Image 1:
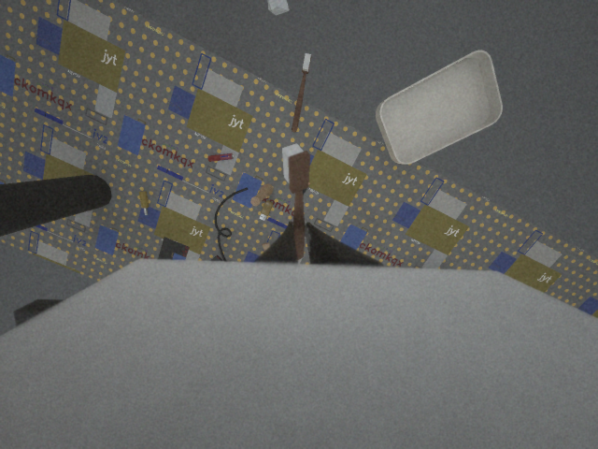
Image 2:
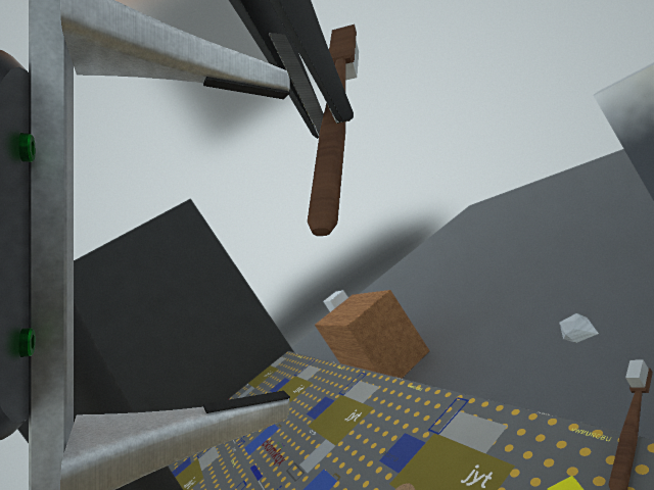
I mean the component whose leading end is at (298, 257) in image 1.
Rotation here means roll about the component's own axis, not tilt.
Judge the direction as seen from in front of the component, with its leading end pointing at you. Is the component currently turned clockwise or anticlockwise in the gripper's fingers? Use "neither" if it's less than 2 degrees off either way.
clockwise

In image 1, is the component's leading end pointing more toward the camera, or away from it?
away
